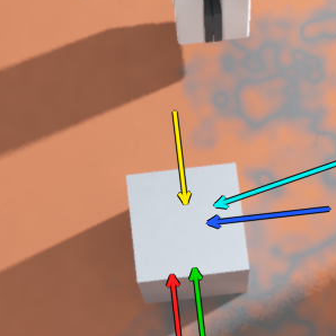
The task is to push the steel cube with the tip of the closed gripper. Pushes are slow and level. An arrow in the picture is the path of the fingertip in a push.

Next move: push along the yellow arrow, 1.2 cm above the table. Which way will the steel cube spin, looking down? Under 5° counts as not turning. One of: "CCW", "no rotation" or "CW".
no rotation
